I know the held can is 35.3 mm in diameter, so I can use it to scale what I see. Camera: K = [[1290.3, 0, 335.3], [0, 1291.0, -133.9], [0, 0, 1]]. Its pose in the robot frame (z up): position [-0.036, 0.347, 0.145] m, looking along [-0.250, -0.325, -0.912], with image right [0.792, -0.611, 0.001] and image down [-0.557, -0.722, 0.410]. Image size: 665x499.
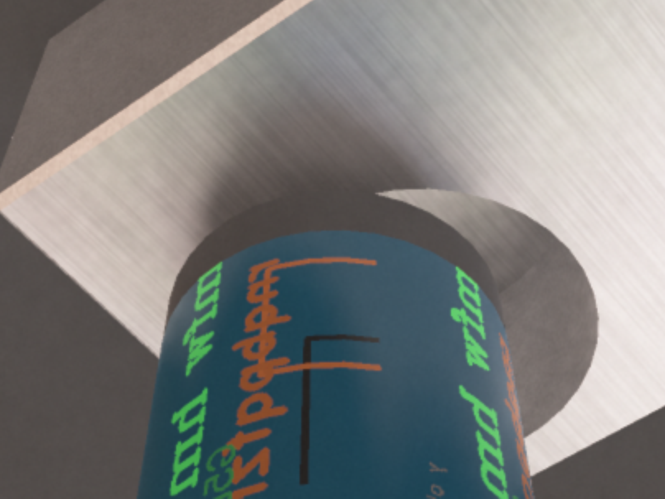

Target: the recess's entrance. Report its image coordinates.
(416, 336)
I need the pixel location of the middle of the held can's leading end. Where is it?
(335, 311)
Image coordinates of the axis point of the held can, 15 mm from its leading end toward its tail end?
(335, 425)
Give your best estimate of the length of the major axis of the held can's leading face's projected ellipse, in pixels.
292 px
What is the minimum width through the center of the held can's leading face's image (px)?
224 px
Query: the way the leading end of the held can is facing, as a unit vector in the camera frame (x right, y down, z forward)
[0.00, -0.41, 0.91]
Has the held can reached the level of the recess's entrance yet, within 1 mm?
No
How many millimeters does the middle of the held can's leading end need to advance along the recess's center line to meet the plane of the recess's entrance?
5 mm
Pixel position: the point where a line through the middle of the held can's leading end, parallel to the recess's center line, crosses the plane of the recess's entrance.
(335, 279)
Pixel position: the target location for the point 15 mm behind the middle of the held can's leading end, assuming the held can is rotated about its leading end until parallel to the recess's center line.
(335, 424)
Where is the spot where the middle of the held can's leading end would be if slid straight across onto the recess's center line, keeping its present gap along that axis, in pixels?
(418, 370)
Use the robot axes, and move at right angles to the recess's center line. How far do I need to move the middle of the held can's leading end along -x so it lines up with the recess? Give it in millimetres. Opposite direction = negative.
-2
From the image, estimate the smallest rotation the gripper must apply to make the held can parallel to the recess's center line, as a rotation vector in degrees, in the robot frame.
[0, 0, 0]
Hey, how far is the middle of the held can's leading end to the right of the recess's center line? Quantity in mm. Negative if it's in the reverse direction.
-9
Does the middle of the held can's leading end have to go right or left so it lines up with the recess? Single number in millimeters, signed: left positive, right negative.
-9
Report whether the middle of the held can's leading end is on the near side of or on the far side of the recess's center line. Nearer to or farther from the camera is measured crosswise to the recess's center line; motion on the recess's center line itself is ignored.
Near side
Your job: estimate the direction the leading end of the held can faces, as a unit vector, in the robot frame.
[0.00, 0.00, -1.00]
